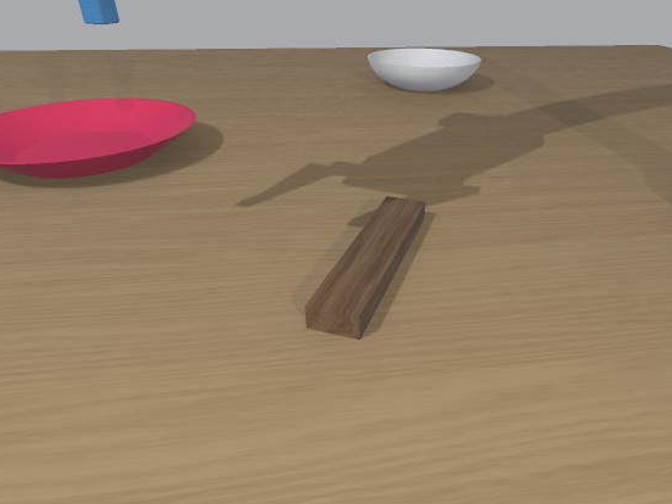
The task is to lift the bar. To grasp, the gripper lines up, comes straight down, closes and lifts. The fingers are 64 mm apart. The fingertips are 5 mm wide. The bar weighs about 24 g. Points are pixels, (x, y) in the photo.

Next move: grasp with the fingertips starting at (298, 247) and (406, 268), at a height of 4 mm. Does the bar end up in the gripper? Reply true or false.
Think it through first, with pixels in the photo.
Way in: clear.
The fingers overlap it by 9 mm from their tips.
Width at the pads: 25 mm
Once gripped, the pads press on it head-on.
Weight: about 24 g
Center of mass: (375, 254), 4 mm horizontally from the middle of where it's gripped
The pads can hold that.
Answer: true
